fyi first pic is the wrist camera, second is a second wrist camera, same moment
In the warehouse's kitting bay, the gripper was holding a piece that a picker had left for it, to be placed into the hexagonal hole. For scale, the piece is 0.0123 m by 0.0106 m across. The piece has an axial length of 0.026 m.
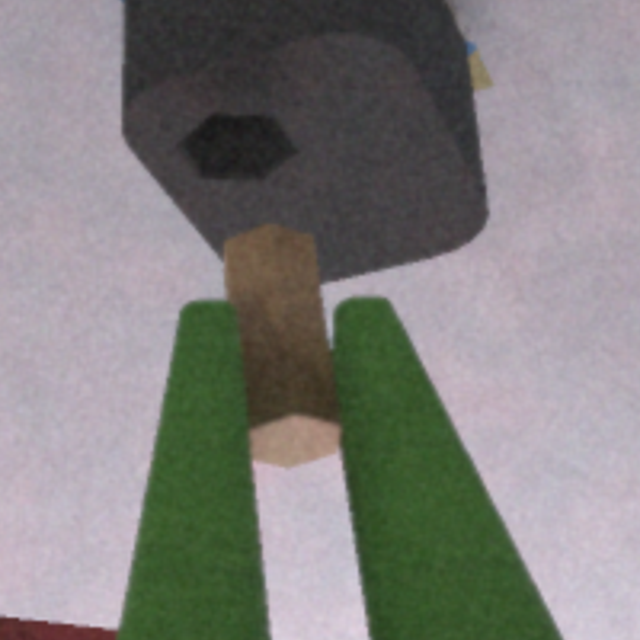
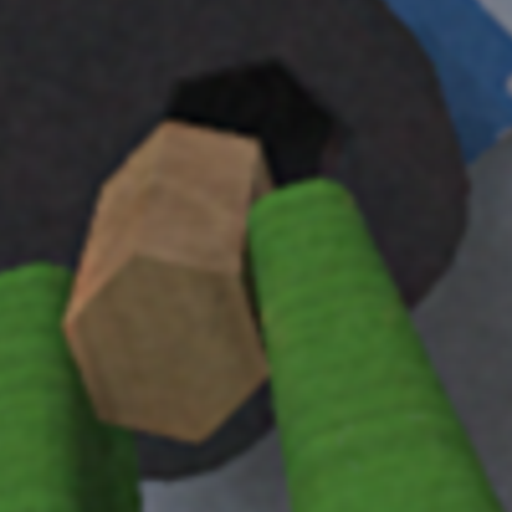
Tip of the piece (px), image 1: (267, 253)
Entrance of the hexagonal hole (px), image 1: (236, 148)
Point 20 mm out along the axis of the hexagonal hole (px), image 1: (241, 284)
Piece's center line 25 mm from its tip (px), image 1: (291, 433)
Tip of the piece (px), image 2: (194, 206)
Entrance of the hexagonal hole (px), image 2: (248, 158)
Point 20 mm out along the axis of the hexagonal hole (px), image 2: (250, 230)
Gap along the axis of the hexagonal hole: 14.8 mm
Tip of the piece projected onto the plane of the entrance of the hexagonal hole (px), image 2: (197, 154)
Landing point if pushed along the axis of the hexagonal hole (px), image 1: (263, 154)
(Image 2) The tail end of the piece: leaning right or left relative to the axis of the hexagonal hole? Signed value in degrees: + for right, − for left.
-3
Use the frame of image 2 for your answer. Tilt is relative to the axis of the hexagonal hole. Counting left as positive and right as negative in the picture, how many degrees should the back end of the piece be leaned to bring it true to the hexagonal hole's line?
-3°
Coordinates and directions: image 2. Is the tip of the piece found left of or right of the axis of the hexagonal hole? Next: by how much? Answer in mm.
Left, 3.6 mm
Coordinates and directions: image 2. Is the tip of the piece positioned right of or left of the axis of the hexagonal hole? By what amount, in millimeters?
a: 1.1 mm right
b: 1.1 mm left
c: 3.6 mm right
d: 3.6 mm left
d
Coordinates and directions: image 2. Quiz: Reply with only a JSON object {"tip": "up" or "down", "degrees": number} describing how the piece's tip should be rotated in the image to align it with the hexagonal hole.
{"tip": "down", "degrees": 4}
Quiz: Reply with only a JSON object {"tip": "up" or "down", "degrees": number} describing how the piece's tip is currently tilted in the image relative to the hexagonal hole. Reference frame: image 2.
{"tip": "up", "degrees": 4}
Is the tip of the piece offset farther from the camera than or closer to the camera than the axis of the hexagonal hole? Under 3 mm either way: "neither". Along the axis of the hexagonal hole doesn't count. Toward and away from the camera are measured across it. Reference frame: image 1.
neither
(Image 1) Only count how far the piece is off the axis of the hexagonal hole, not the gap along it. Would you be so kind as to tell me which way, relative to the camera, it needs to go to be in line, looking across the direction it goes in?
Toward the camera
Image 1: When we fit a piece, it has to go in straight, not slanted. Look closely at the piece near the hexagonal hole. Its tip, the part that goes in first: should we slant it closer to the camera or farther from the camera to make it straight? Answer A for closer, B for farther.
A
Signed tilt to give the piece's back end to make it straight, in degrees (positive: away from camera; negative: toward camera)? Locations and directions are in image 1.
+3°
